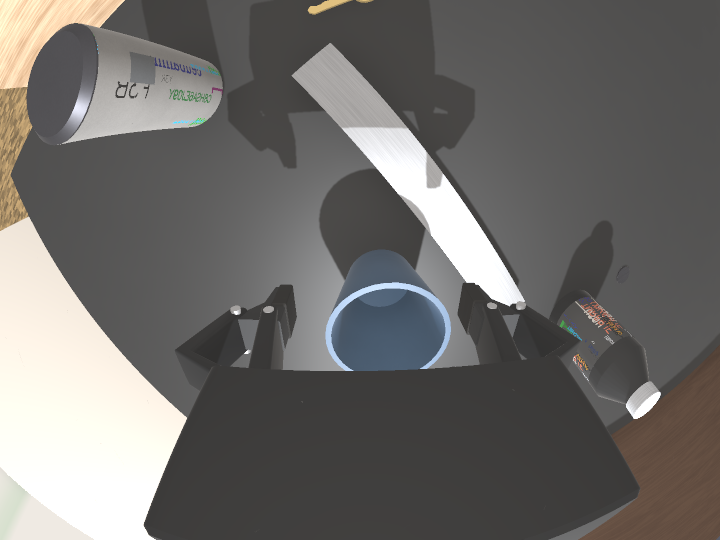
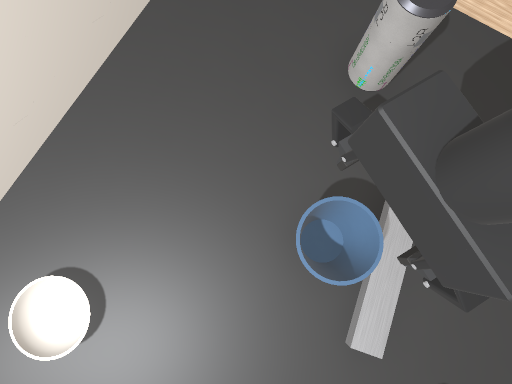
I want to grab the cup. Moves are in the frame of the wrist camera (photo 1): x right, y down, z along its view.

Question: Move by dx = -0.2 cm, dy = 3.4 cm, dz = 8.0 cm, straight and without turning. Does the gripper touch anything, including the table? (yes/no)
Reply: yes

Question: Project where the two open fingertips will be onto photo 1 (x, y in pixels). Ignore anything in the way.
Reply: [314, 334] and [422, 333]

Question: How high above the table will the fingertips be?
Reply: 3.7 cm

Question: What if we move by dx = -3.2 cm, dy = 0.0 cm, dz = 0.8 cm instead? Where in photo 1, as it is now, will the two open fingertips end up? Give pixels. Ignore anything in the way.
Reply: [242, 298] and [396, 298]

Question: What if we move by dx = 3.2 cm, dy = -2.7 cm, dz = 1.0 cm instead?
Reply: [358, 248] and [505, 249]

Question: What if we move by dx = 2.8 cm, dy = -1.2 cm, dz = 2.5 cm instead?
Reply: [351, 277] and [489, 275]

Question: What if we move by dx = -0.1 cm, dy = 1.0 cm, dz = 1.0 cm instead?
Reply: [297, 319] and [451, 316]
